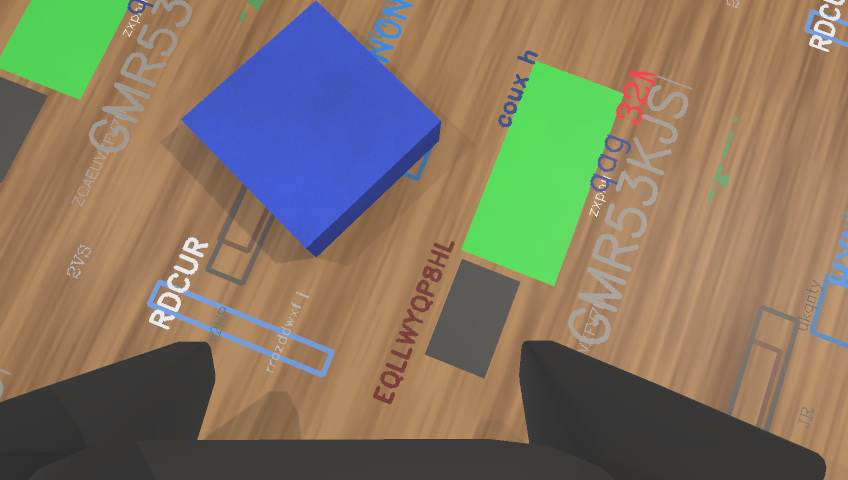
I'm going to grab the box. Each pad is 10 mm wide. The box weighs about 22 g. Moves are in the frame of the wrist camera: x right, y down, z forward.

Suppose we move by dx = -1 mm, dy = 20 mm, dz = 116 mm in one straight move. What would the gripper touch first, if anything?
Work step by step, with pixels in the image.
Path of the gripper's tip: (367, 360) to (392, 353)
Height above the table: 104 mm to -13 mm
After 103 mm, a finger hits the table at (292, 366).
Answer: The table
